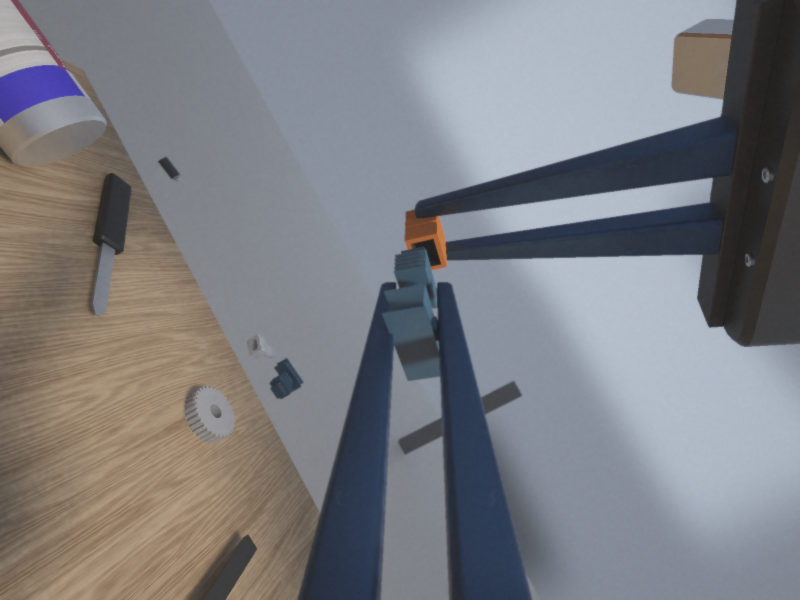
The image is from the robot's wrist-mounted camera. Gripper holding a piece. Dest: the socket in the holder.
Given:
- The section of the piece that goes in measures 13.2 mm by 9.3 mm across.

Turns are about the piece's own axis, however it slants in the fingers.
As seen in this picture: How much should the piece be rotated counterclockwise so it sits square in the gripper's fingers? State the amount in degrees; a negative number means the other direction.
-13
